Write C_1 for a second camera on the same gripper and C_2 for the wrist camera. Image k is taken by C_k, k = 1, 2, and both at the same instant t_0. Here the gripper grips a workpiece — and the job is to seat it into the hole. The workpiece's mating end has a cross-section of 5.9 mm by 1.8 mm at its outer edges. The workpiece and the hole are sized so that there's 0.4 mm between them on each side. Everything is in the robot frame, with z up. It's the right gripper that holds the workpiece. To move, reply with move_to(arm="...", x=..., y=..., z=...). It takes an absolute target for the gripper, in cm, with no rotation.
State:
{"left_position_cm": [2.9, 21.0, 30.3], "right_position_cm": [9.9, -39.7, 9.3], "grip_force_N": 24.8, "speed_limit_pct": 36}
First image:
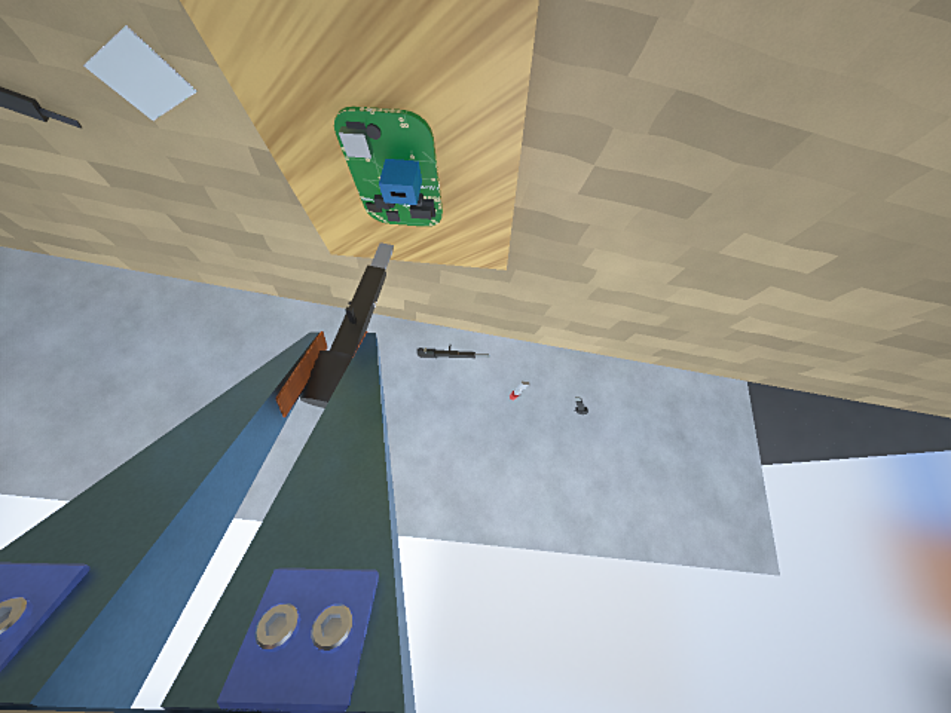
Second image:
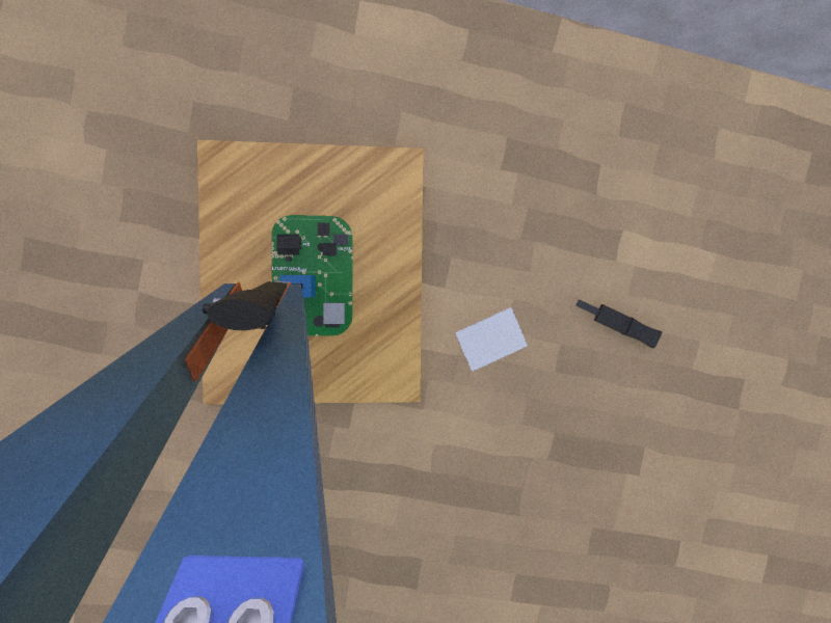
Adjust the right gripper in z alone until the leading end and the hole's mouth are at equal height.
move_to(arm="right", x=9.9, y=-39.7, z=6.7)
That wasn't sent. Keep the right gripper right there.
move_to(arm="right", x=9.9, y=-39.7, z=9.3)
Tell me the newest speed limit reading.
36%
